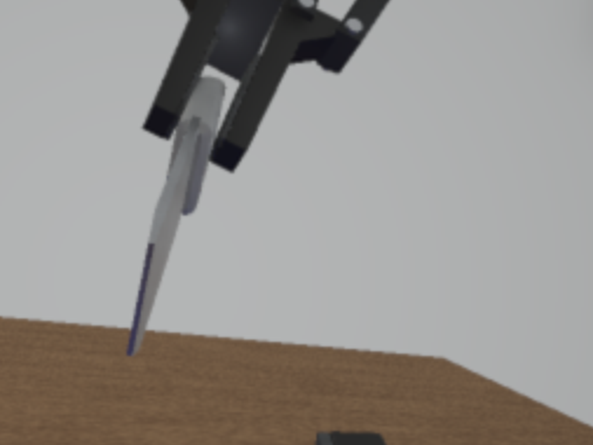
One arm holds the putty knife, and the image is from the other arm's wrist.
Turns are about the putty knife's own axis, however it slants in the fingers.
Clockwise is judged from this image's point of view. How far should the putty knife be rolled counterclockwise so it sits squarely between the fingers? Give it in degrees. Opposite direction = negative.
-14.7

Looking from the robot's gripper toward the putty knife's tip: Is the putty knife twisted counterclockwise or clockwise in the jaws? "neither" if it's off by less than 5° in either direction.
Clockwise

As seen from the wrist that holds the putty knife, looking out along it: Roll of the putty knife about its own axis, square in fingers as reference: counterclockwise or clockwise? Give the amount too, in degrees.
14.7° clockwise
